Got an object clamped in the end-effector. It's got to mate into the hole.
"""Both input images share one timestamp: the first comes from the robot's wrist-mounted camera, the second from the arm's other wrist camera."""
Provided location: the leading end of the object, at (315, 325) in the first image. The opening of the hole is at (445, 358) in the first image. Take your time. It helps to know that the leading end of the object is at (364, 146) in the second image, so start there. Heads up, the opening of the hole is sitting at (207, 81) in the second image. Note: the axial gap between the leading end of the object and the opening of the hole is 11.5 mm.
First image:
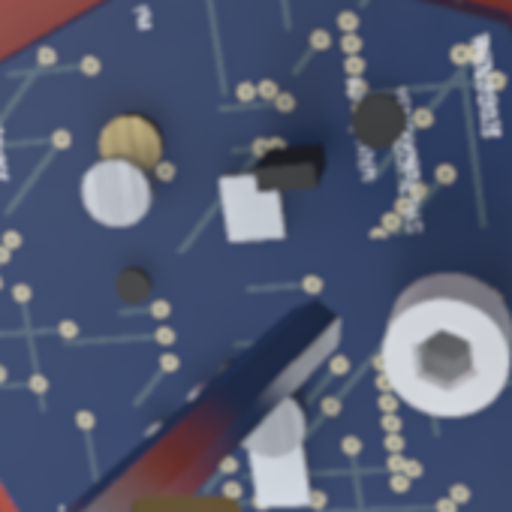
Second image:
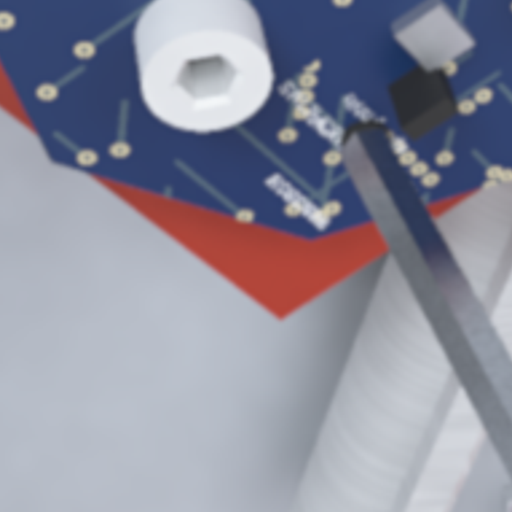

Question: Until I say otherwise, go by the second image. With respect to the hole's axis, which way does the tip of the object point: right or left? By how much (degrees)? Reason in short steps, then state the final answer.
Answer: Tip at (364, 146)
30 mm back along its center line: (482, 364)
If it were straight, that would be at (429, 370)
The difference has a component of 54.7 px right
At about 11.54 px/mm, that's 54.7 / 11.54 = 4.7 mm
Its back end leans asin(4.7 / 30) = 9° that way, so its tip points left
So: left, 9°
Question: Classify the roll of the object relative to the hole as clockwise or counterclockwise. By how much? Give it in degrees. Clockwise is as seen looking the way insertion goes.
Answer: clockwise, 12°
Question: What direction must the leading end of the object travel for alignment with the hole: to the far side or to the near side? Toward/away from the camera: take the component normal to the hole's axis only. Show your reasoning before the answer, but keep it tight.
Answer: The second image: tip at (364, 146), hole at (207, 81)
The first image: tip at (315, 325), hole at (445, 358)
Let g be the gap along the axis, d the offset away from the second image's camera, and s the offset to the right in the second image
s ≈ 13.4 mm
In the second image it looks 9.0 mm out along the axis: 0.62 g + 0.78 d - 0.05 s = 9.0
In the first image it looks -0.3 mm out along the axis: 0.39 g - 0.91 d - 0.15 s = -0.3
Solving: g = 11.7 mm, d = 3.1 mm
So: near side
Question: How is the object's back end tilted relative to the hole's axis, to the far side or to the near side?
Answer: far side
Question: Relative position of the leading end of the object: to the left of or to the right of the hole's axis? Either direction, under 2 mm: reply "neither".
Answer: right
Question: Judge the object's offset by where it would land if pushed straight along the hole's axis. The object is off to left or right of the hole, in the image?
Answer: Right
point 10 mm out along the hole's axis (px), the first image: (437, 398)
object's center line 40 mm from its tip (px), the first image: (174, 460)
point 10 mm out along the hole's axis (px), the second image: (220, 145)
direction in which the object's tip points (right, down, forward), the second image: [-0.47, -0.64, 0.61]
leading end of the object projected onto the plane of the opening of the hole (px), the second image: (343, 75)
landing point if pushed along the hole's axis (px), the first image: (331, 284)
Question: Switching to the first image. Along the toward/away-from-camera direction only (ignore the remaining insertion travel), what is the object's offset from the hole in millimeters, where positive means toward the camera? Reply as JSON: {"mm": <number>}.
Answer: {"mm": 4.2}
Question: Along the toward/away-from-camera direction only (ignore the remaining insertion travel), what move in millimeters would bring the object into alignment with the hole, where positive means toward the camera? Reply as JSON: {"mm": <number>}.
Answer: {"mm": -4.2}
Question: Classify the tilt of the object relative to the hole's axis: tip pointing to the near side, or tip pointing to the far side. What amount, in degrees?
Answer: far side, 4°
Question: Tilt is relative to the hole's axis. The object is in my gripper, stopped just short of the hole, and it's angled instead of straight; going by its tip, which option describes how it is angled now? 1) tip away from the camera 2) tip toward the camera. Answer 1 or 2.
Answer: 1
